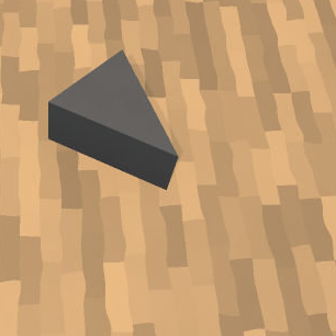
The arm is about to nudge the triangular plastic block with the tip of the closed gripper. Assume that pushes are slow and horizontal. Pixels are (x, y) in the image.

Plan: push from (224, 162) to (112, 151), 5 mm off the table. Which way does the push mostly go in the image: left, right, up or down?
left

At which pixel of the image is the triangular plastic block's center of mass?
(112, 120)

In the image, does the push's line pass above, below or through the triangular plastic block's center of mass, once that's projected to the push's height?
Below it

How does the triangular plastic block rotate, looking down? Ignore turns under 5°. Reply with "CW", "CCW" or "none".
CW
